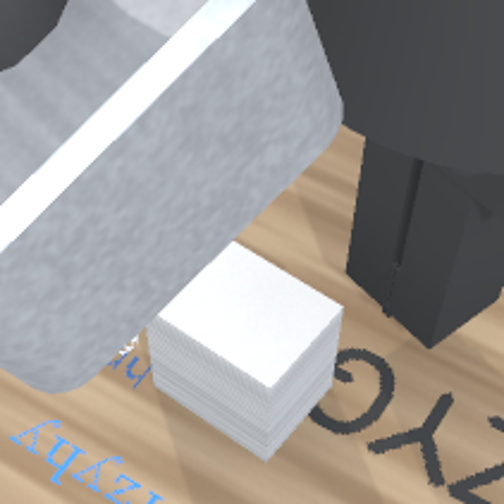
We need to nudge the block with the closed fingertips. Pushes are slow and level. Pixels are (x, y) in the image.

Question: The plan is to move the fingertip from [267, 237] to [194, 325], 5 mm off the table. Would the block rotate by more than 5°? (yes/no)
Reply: yes
